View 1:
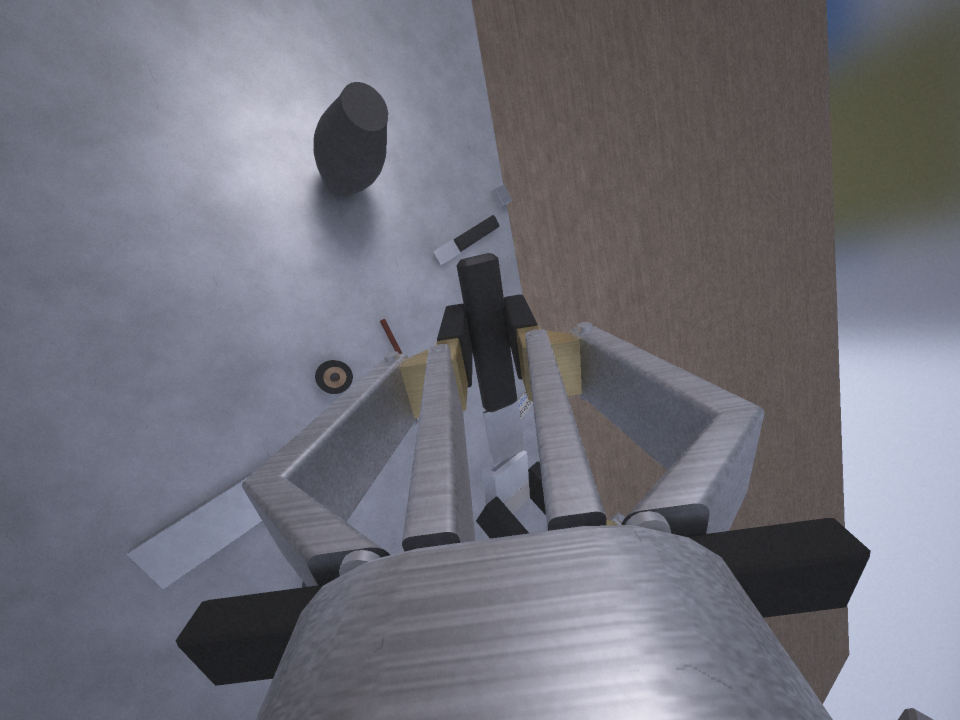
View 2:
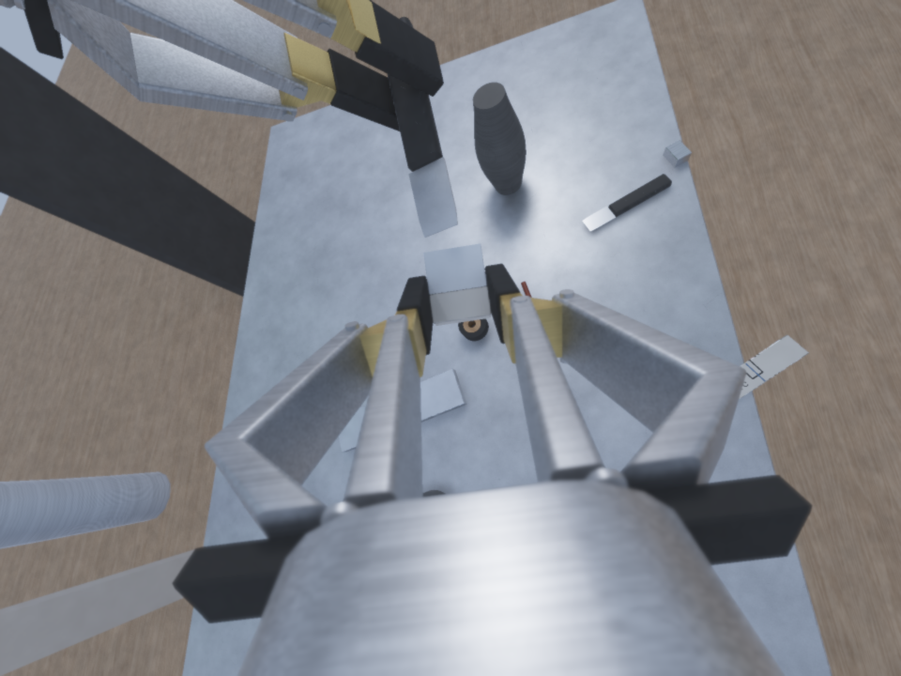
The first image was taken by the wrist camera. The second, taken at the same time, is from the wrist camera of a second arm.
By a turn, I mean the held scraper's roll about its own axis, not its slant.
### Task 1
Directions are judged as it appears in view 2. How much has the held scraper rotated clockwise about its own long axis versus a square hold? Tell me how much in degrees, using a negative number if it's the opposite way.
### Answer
25
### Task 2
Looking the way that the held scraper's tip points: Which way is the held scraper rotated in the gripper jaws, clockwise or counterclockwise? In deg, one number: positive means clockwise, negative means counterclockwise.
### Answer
-25
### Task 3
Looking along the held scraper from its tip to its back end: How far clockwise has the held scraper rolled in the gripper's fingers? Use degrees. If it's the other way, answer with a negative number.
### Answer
25
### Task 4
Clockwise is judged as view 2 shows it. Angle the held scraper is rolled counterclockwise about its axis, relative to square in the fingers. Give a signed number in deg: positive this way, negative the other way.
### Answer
-25
